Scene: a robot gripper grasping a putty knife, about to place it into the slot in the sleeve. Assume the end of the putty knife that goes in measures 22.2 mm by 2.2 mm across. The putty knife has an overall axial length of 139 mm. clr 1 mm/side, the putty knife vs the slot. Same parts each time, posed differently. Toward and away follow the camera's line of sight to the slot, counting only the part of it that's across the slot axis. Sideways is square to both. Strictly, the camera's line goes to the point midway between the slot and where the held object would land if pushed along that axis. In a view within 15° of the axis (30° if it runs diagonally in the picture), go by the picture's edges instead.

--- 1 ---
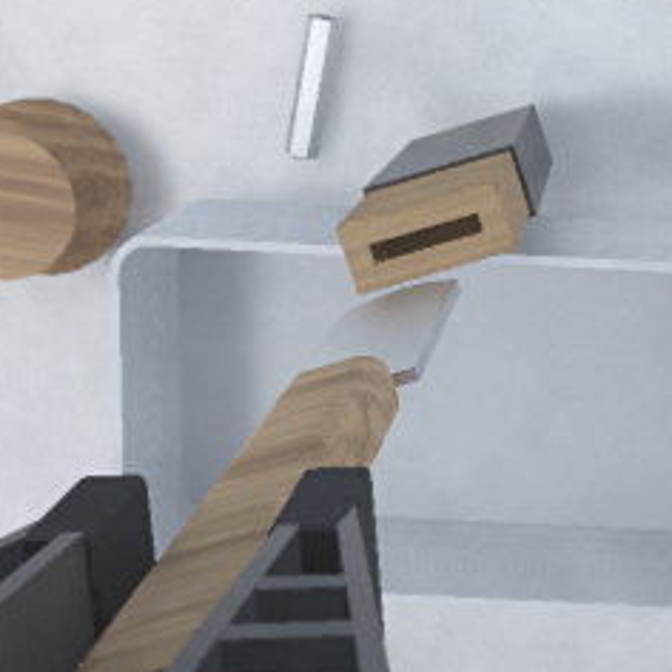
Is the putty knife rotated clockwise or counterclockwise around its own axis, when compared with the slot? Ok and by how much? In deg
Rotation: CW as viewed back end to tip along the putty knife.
0°

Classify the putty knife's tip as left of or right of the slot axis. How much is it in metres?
right, 0.0025 m

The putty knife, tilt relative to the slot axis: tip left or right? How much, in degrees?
0°
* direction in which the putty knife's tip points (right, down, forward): [0.00, -0.19, 0.98]
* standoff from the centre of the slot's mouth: 0.0279 m

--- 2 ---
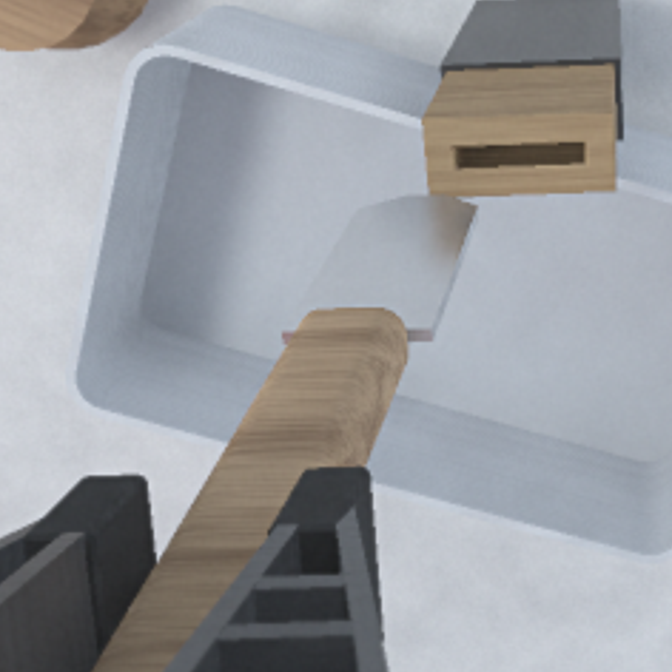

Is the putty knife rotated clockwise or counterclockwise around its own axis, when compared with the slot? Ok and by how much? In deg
0°

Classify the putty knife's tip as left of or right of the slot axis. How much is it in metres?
left, 0.0142 m

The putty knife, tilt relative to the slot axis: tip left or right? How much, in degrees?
right, 1°
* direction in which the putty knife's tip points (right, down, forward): [0.04, -0.35, 0.94]
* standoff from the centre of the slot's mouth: 0.0007 m

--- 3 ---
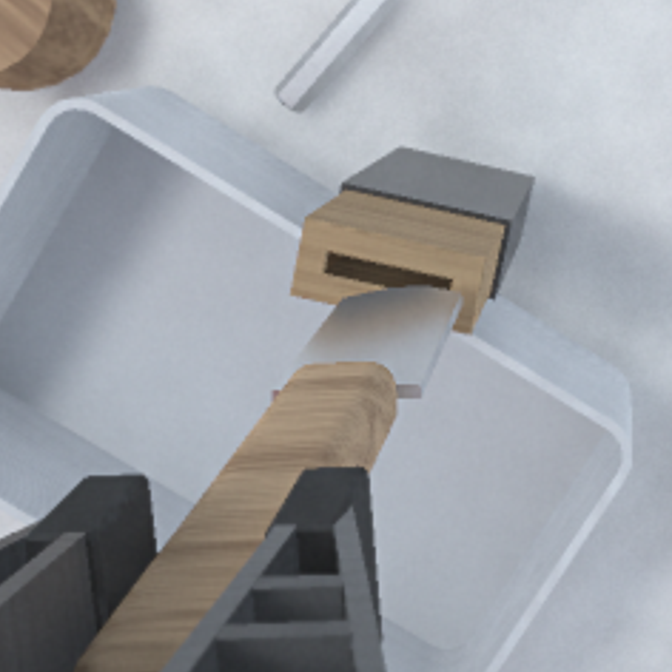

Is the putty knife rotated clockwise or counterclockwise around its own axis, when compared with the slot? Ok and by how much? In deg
counterclockwise, 15°

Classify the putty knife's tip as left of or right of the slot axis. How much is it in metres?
right, 0.0041 m

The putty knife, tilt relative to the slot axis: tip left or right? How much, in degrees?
0°
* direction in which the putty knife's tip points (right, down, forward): [0.00, -0.19, 0.98]
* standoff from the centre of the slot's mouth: 0.0002 m

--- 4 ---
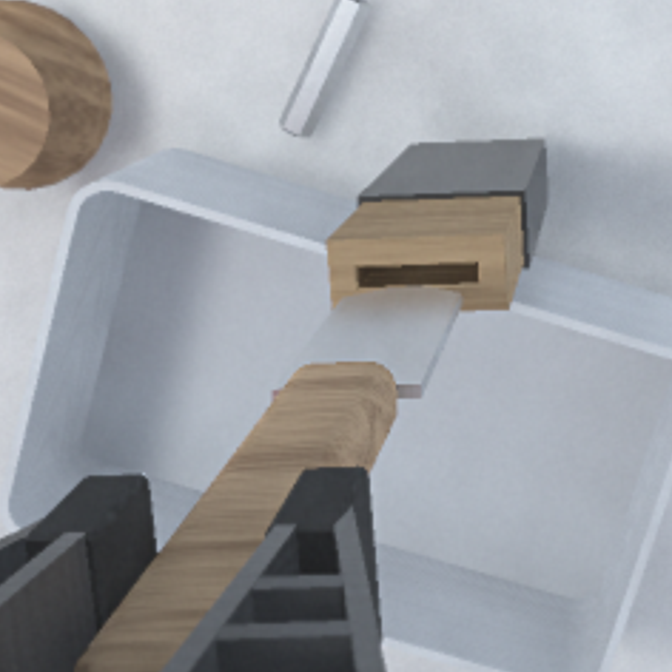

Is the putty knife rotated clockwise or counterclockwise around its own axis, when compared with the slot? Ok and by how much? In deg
0°

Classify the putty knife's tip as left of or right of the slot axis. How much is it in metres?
0.0000 m

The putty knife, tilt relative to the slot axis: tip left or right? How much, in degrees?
0°
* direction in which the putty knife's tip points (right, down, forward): [0.00, -0.19, 0.98]
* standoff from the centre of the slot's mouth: 0.0102 m

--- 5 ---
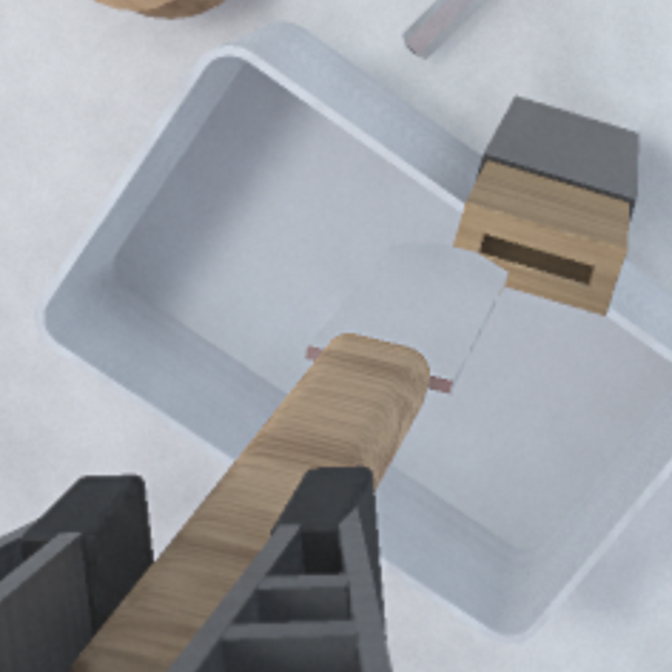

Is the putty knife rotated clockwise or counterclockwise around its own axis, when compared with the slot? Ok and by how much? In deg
counterclockwise, 4°

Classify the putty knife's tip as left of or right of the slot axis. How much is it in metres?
left, 0.0154 m

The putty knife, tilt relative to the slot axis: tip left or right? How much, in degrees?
right, 3°
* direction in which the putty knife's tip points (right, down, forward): [0.08, -0.26, 0.96]
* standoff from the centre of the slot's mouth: 0.0271 m

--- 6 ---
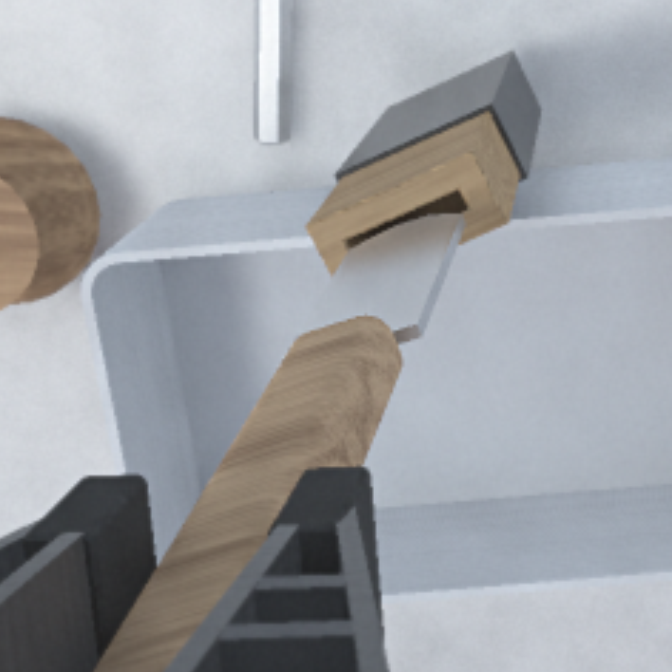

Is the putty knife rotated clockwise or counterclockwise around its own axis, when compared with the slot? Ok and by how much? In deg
clockwise, 6°

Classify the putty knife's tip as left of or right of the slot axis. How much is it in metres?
right, 0.0011 m

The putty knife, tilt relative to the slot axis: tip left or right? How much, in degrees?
0°
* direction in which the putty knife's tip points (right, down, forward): [0.02, -0.30, 0.95]
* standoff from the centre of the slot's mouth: 0.0014 m

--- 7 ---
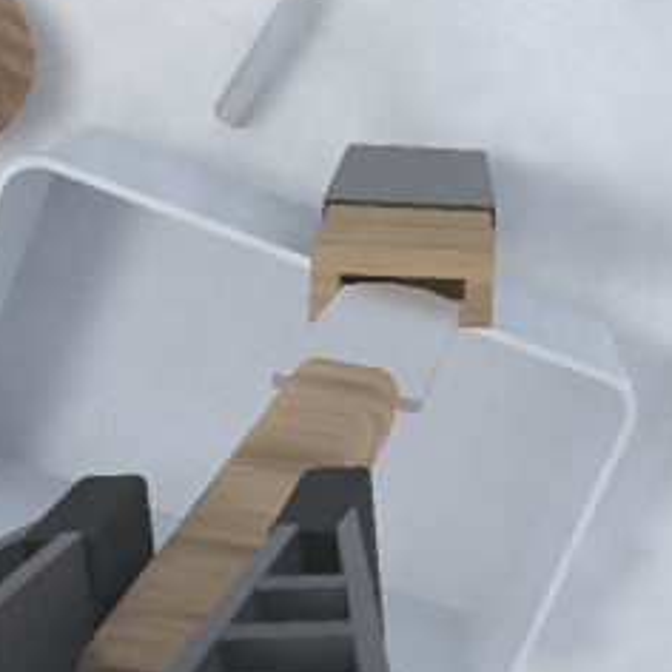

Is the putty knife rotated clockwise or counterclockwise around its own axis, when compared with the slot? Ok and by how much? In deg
clockwise, 7°

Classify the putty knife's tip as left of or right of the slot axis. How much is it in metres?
right, 0.0014 m

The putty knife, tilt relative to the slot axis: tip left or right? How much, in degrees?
right, 7°
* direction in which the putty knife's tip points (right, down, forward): [0.00, -0.19, 0.98]
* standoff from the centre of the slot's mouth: 0.0061 m

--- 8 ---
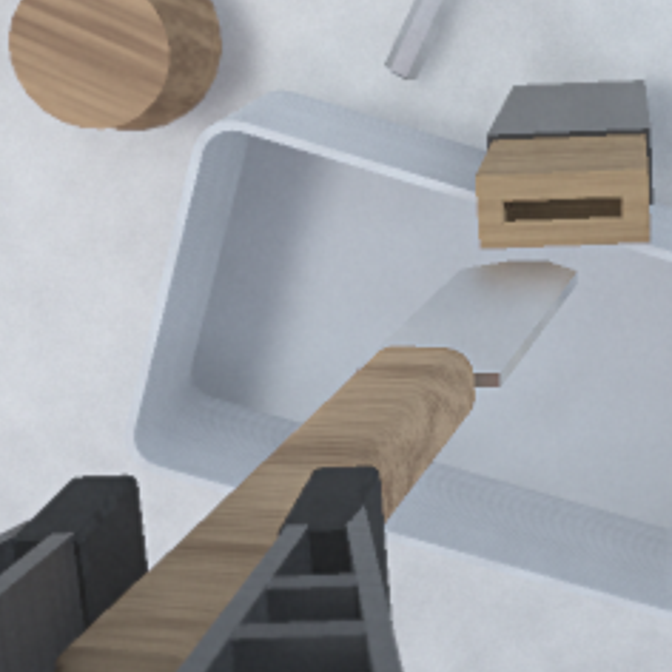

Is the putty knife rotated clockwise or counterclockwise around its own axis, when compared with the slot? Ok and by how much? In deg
0°

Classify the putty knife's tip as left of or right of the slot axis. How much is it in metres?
left, 0.0052 m

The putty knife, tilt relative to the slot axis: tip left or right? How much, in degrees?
right, 11°
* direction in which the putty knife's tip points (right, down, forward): [0.20, -0.24, 0.95]

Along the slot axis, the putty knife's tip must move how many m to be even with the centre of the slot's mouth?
Can't tell exactly when looking along the axis: about 0.0180 to 0.0460 m. A side view would settle it.
